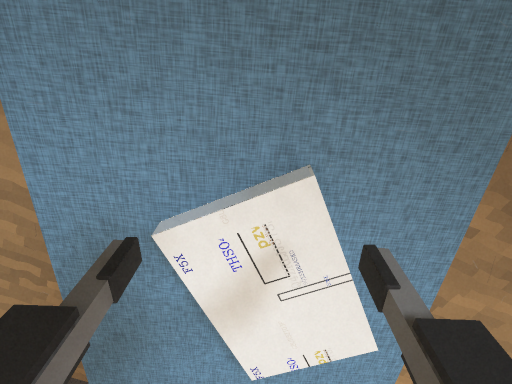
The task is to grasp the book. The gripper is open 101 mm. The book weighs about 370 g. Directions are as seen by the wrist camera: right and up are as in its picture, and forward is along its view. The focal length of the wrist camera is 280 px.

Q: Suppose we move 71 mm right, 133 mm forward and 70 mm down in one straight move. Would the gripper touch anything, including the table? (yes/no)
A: yes
